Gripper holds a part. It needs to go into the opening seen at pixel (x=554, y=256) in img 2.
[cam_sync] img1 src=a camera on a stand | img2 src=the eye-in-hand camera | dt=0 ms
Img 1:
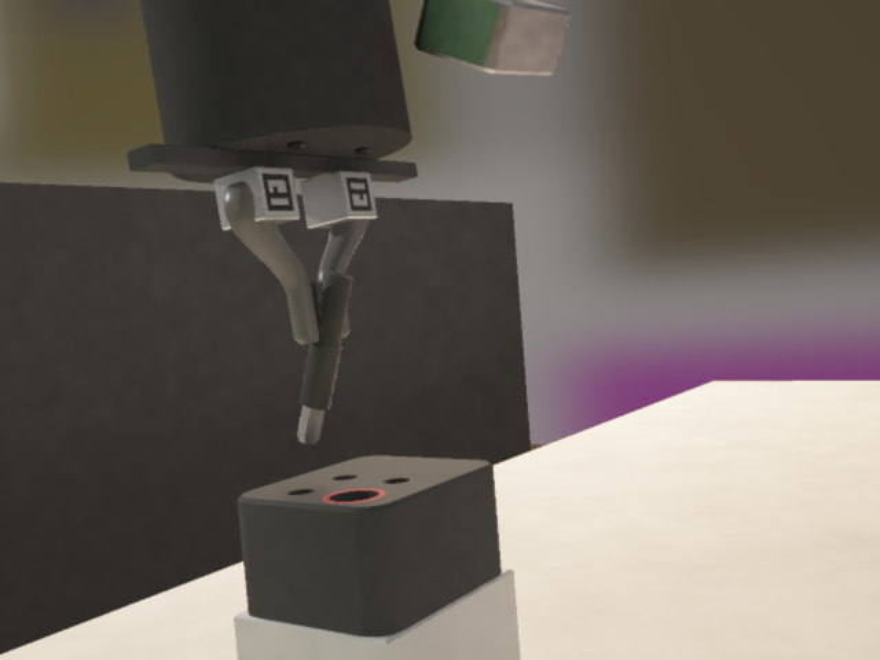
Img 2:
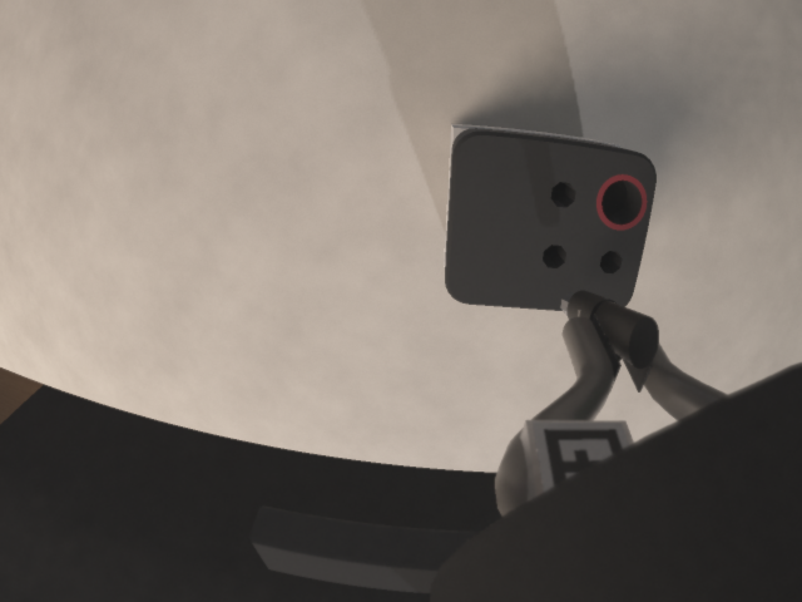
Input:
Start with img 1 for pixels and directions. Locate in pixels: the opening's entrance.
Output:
(345, 477)
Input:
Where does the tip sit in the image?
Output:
(307, 440)
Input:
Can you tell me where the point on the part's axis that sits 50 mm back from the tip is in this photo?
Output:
(333, 302)
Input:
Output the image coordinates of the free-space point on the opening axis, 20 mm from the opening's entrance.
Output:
(340, 420)
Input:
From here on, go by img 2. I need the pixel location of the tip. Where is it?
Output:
(570, 303)
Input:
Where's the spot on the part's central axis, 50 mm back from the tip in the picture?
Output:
(626, 333)
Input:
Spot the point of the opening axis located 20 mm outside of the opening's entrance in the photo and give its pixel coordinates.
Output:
(568, 278)
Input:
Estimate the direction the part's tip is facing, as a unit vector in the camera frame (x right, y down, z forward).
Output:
[0.14, -0.12, 0.98]
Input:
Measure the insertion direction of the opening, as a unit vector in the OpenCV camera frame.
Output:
[0.11, -0.43, 0.90]
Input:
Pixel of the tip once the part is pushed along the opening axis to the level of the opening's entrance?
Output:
(561, 287)
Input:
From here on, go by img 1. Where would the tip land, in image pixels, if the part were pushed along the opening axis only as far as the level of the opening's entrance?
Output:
(310, 478)
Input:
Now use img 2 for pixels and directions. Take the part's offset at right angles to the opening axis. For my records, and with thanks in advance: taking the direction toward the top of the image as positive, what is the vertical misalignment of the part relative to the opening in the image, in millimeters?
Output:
-11.8 mm
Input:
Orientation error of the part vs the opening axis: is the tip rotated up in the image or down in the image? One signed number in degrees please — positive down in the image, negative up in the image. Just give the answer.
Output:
18
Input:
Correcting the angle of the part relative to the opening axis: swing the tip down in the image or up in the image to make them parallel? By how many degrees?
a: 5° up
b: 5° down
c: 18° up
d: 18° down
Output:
c
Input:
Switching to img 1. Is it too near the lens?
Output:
No
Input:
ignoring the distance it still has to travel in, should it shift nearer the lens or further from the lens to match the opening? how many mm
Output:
nearer the lens, 4.3 mm
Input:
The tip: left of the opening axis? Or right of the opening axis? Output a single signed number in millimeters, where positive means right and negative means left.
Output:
-11.8
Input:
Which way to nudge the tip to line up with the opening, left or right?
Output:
Right
